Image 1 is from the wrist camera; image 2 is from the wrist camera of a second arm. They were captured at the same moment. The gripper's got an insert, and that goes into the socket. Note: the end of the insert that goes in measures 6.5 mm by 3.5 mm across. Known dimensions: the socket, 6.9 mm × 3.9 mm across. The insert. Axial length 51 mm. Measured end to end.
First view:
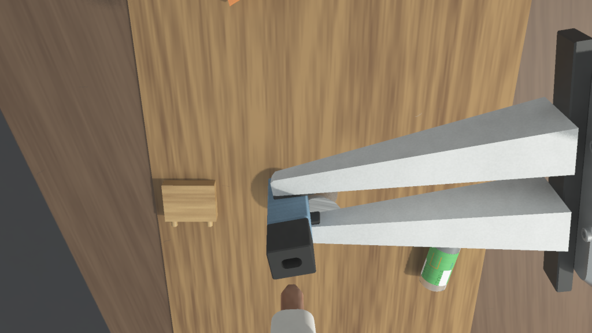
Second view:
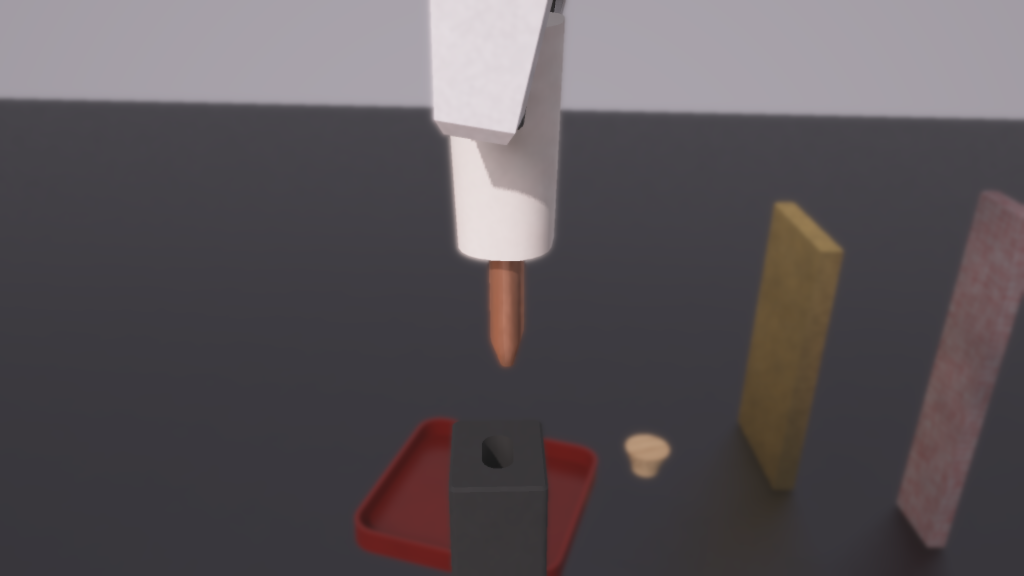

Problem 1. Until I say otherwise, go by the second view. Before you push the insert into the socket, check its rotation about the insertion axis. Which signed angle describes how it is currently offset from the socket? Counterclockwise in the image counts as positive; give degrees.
-9°
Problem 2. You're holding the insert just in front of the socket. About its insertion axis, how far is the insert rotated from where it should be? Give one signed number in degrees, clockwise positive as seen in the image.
+9°
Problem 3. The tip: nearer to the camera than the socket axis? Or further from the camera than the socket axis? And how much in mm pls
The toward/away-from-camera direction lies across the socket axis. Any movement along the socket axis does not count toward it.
Further, 0.1 mm
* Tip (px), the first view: [291, 286]
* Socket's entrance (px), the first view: [291, 263]
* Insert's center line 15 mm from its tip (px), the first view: [292, 323]
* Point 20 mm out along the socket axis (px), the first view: [293, 307]
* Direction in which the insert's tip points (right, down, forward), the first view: [-0.03, -0.46, 0.89]
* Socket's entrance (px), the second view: [497, 451]
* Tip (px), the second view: [507, 360]
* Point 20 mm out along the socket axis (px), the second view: [496, 302]
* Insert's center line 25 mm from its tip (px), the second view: [505, 149]
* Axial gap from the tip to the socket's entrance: 12.5 mm
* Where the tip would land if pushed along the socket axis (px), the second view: [508, 451]
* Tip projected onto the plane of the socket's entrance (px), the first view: [290, 260]
